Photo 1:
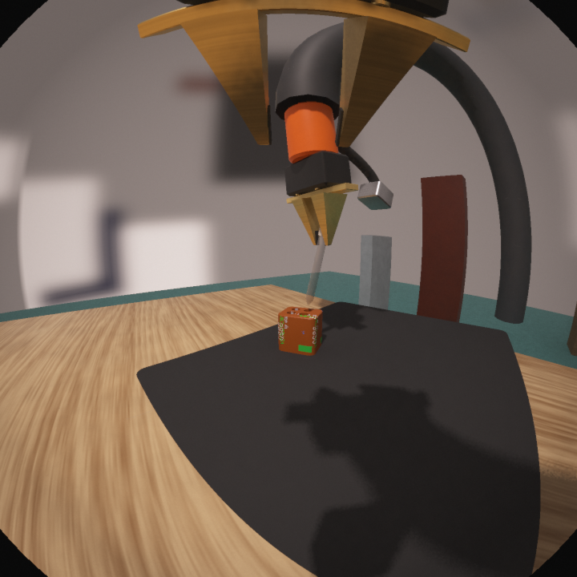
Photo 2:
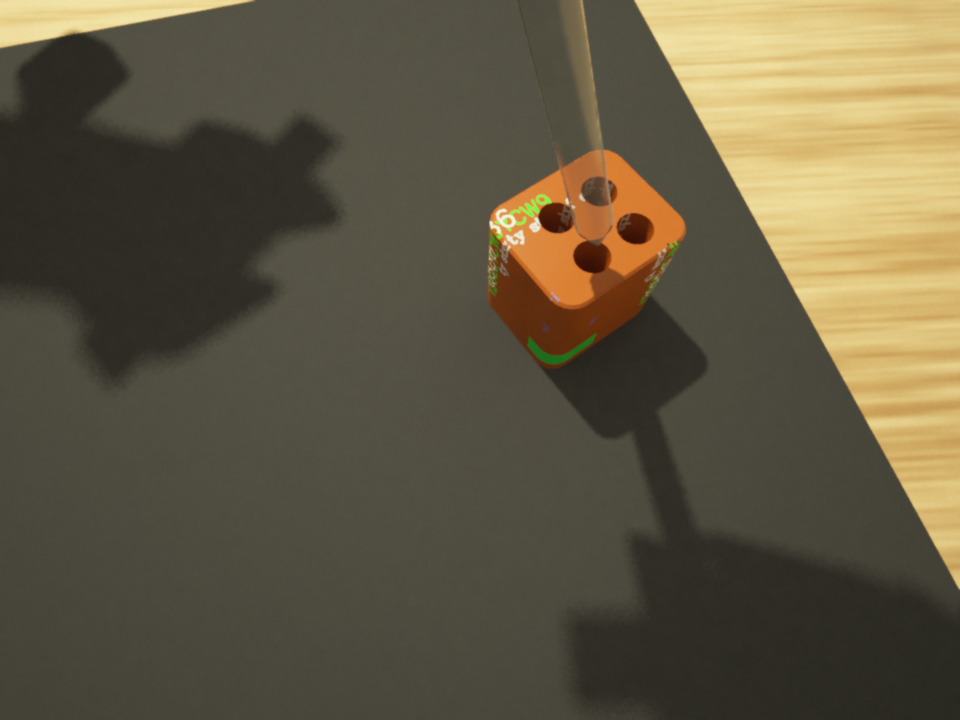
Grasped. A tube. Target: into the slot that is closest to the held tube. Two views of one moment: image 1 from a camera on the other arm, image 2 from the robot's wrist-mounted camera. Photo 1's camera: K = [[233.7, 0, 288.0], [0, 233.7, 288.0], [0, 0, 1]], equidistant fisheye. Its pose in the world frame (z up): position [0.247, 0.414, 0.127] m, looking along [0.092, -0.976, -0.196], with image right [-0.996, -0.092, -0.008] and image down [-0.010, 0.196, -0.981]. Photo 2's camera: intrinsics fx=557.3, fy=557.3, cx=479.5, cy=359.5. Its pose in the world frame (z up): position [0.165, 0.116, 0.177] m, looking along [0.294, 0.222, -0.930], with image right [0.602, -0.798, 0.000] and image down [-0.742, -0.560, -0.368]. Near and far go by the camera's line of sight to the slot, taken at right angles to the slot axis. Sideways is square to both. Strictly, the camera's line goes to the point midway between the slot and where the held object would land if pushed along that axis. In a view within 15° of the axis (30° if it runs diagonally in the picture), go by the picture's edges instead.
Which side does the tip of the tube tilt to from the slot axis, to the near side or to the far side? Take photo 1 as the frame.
far side

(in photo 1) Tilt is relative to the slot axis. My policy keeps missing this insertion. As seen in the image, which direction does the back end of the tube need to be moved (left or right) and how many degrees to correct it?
Left, 11 degrees

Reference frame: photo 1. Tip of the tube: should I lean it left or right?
Right.
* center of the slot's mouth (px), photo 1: (308,310)
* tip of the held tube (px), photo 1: (308,304)
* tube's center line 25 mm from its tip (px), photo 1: (312,286)
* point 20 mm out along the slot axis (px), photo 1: (308,294)
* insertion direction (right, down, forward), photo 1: [0.01, 0.98, 0.20]
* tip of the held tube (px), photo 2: (597,241)
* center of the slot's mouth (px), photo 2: (592,256)
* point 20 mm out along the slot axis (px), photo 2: (607,211)
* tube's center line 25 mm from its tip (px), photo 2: (585,182)
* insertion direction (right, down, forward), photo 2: [0.00, 0.37, 0.93]
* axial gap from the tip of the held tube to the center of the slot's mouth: 7.4 mm
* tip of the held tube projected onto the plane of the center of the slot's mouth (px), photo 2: (592,256)
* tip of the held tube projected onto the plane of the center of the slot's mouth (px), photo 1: (308,310)

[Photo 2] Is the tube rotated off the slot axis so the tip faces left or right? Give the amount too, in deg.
16 deg right

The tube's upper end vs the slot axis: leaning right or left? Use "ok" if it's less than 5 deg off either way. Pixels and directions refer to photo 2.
left
